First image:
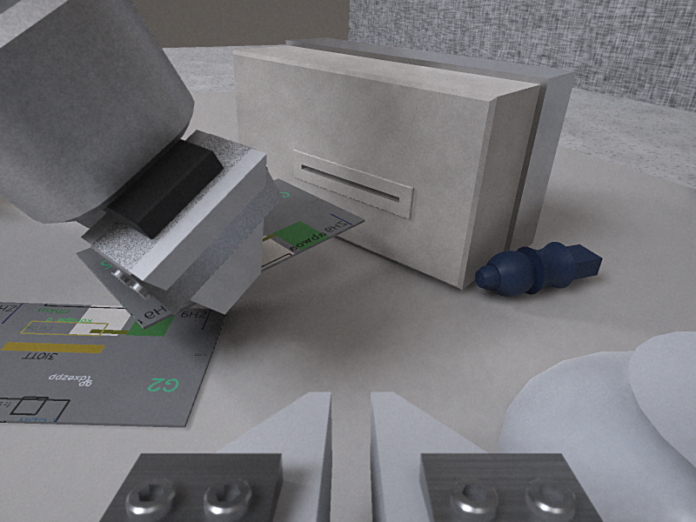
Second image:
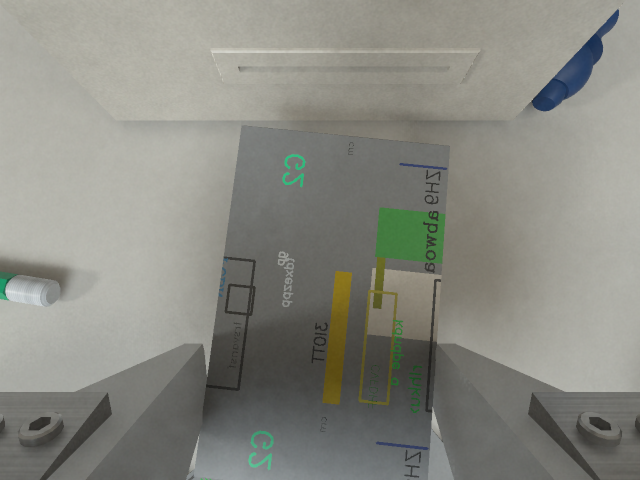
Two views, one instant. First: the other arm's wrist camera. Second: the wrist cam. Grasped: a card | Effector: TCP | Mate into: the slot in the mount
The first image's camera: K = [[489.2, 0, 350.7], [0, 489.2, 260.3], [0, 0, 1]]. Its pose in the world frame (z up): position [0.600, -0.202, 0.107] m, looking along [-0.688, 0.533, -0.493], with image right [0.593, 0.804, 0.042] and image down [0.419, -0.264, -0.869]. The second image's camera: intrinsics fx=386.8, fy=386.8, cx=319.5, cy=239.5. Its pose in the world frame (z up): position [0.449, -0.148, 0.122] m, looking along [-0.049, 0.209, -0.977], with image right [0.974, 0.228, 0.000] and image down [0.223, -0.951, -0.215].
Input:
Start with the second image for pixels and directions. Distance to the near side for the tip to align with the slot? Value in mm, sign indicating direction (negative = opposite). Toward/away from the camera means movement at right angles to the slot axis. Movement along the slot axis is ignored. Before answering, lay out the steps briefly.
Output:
The second image: tip at (345, 135), slot at (343, 69)
The first image: tip at (318, 198), slot at (346, 182)
Let g be the gap along the axis, d the offset away from the second image's camera, and s the offset to the right in the second image
s ≈ 0.1 mm
In the second image it looks 15.7 mm out along the axis: 0.81 g + 0.59 d = 15.7
In the first image it looks 2.0 mm across the axis (down is positive): 0.9 d + 0.44 s = 2.0
Solving: g = 17.8 mm, d = 2.2 mm
=> 2.2
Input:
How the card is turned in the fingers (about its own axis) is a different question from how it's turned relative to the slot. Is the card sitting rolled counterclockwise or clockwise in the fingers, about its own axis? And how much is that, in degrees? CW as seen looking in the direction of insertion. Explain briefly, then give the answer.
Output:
Across its tip, its midline runs from (247, 126) to (444, 145)
Square in the fingers, that would run from (247, 125) to (444, 145)
So it's rolled about 0°
=> 0°
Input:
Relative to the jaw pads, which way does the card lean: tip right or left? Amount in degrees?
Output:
right, 6°
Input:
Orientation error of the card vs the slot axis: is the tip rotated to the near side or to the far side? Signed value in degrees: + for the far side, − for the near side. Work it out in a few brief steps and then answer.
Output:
If it were straight, the card would be seen about 63° from end-on
It's seen about 68° from end-on
Its rear end leans 68 - 63 = 5° to the far side, so its tip points to the near side
=> -5
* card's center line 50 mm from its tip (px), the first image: (209, 243)
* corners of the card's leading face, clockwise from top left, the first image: (280, 179), (362, 218), (362, 220), (281, 181)
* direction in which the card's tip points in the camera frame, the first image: [0.73, -0.39, 0.57]
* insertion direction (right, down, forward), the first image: [0.65, -0.35, 0.68]
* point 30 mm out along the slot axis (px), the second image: (345, 176)
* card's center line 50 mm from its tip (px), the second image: (325, 331)
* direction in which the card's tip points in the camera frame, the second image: [0.11, -0.99, 0.12]
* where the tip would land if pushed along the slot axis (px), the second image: (344, 74)
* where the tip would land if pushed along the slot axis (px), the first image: (347, 187)
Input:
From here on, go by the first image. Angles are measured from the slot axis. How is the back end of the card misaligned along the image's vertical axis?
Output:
Tilted down
